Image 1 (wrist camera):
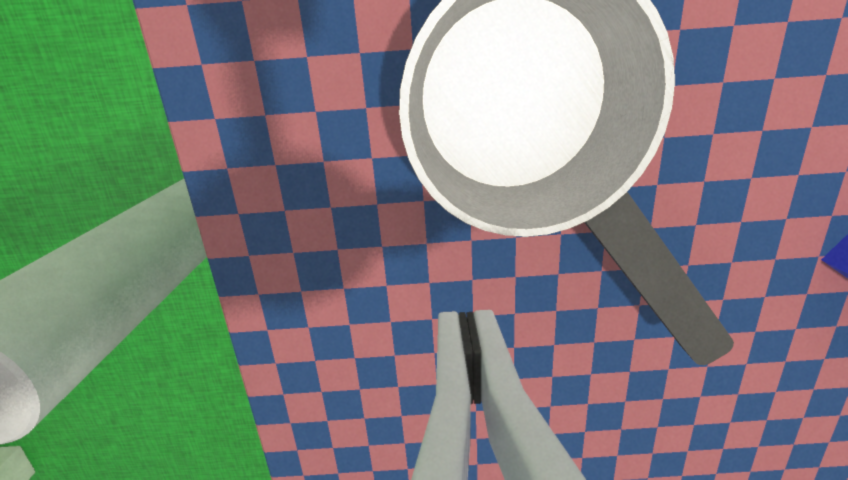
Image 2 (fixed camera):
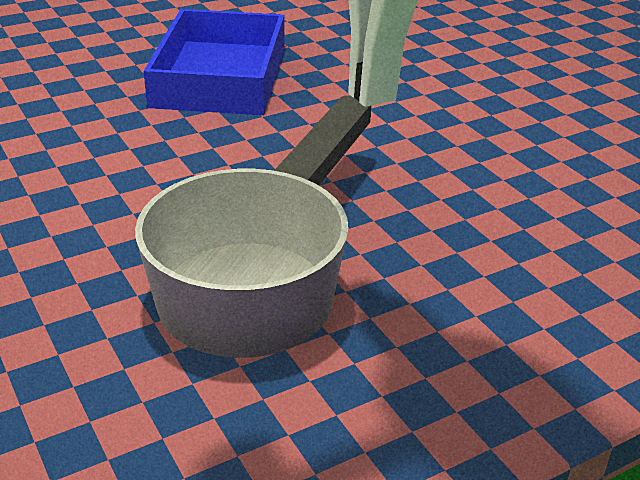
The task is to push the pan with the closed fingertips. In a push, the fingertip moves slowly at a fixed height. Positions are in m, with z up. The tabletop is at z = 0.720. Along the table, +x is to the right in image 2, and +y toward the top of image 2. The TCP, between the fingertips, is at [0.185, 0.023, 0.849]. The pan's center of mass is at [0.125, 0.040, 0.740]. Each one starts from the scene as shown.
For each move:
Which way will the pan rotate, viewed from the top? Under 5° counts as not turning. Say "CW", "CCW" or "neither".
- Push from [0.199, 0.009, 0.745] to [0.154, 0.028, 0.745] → neither
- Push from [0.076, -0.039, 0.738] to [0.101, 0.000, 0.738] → neither
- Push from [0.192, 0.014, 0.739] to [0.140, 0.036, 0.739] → neither
